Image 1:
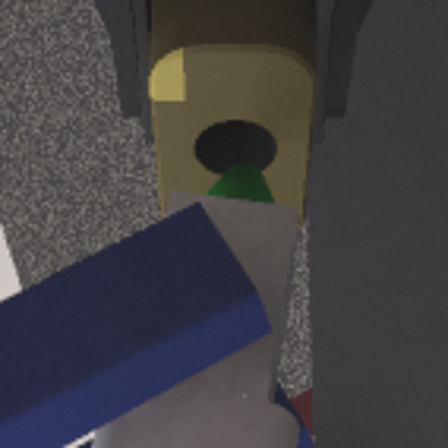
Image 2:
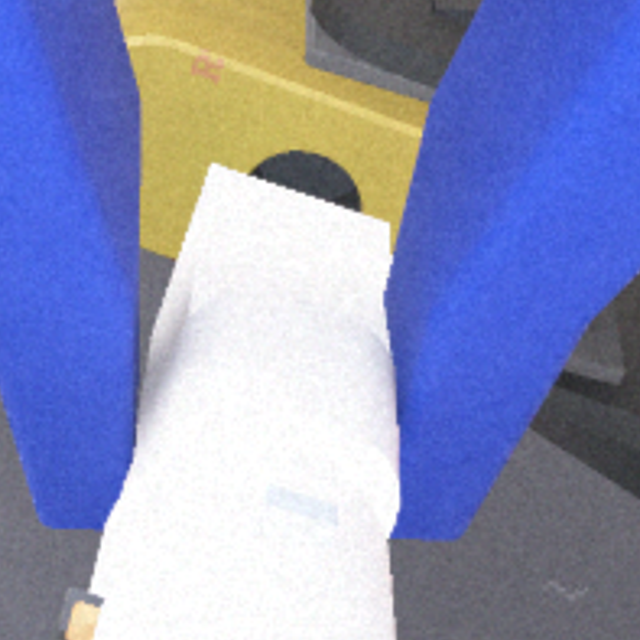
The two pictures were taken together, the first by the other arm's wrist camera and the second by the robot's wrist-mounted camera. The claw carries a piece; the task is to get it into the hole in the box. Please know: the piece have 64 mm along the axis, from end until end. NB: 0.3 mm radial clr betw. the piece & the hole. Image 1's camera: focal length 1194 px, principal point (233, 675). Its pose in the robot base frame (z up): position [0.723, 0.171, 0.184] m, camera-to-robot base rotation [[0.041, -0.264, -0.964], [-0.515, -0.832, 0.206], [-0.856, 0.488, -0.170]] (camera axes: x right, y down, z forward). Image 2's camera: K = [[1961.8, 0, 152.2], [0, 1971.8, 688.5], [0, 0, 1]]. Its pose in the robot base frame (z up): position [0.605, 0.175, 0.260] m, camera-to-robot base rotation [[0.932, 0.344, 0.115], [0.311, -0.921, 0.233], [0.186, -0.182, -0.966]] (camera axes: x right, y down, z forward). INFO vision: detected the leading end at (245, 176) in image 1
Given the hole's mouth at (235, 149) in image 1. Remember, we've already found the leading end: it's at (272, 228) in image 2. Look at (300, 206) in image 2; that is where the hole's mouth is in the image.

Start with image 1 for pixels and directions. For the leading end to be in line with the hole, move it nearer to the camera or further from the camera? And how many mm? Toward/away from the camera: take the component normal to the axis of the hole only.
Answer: 1.4 mm nearer

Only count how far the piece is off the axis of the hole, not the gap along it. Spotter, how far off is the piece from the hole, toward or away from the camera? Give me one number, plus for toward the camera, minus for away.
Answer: -1.4 mm

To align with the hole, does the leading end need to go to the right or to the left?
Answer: Left

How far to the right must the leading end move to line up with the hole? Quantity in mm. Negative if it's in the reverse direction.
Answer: -1.0

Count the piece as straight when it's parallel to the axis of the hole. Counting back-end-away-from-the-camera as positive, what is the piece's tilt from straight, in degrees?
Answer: -2.7 degrees

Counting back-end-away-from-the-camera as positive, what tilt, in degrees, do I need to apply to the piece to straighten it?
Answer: 2.7 degrees

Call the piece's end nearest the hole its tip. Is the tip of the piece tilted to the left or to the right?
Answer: The tip is tilted to the right.
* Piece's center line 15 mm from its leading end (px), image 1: (223, 298)
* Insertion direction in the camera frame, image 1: [0.00, -0.96, 0.26]
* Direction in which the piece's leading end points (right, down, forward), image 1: [0.15, -0.94, 0.30]
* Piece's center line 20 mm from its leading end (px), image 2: (261, 367)
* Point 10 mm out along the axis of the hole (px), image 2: (282, 287)
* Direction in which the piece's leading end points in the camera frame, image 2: [0.08, -0.61, 0.79]
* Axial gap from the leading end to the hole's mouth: 2.1 mm
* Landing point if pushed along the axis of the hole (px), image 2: (276, 212)
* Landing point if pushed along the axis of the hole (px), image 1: (245, 158)

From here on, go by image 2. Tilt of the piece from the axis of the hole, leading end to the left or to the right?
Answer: Left

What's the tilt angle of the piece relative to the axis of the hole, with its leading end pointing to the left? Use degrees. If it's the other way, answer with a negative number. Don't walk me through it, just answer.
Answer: 3.7
